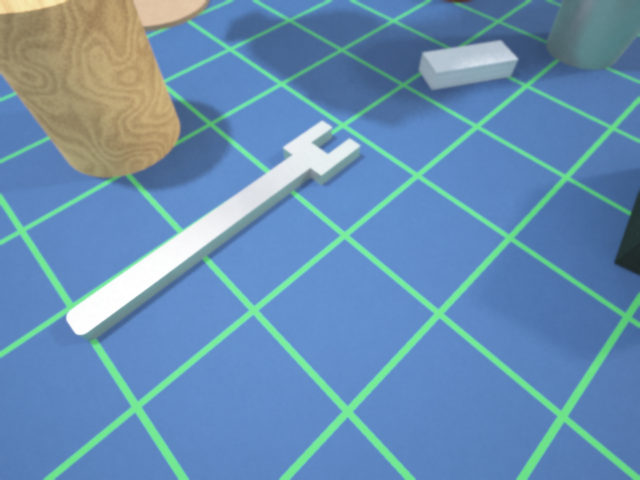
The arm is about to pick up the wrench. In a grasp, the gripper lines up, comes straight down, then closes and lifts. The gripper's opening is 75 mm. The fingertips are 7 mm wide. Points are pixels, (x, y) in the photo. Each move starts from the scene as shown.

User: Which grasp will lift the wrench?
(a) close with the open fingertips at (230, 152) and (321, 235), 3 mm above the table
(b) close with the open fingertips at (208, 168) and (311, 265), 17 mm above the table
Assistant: (a)

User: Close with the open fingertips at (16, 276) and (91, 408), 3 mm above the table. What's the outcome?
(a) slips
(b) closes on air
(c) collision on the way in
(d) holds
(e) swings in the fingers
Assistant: b

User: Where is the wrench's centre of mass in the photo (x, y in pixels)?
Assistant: (241, 210)
